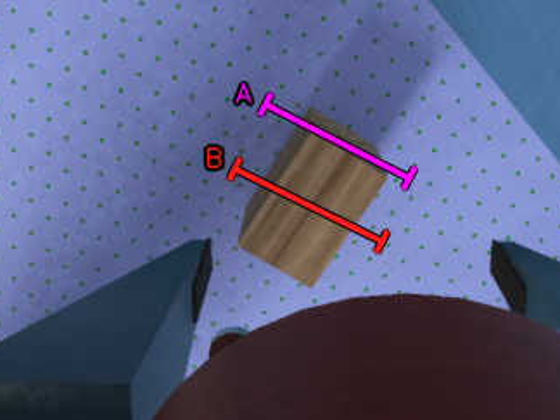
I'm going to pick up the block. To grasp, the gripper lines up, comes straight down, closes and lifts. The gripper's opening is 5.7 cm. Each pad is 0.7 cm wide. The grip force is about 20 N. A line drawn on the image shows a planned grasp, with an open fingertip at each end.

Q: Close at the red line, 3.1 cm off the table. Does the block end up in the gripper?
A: Yes.
